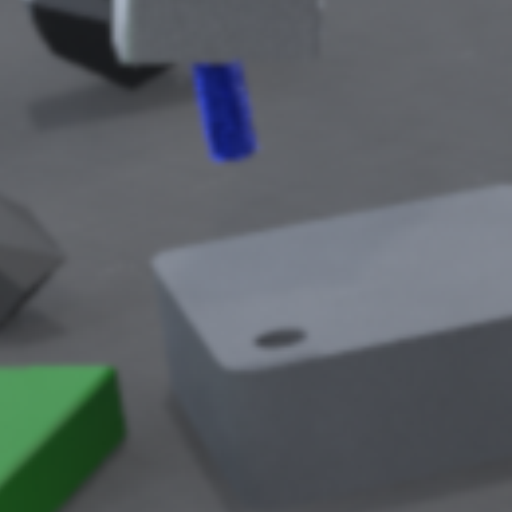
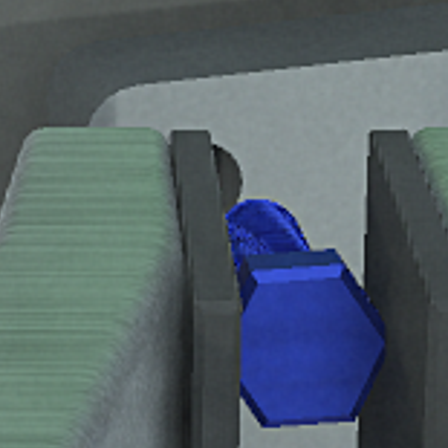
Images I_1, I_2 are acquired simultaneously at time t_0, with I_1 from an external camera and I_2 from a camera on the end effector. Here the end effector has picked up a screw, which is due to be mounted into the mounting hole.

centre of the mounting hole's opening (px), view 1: [280, 338]
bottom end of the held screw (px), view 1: [233, 152]
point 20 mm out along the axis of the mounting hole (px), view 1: [258, 185]
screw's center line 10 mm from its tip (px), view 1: [219, 76]
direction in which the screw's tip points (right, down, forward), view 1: [0.11, 0.87, 0.47]
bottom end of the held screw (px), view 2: [258, 238]
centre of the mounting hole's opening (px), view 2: [200, 183]
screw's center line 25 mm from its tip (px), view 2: [296, 330]
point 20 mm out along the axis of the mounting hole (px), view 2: [263, 252]
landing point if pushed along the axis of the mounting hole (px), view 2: [180, 154]
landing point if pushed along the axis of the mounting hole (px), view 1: [262, 346]
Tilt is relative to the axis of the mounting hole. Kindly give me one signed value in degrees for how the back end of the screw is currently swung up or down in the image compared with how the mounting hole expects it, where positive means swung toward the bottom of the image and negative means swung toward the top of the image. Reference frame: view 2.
-3°
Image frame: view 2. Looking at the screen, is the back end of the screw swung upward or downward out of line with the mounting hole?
upward
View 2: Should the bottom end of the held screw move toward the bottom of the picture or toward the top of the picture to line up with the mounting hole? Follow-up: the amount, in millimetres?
down, 3 mm
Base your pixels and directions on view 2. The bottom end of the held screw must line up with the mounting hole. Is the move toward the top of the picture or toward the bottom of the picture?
down
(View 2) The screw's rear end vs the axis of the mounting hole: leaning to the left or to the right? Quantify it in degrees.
left, 9°
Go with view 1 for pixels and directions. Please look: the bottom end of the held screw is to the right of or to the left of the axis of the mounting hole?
left
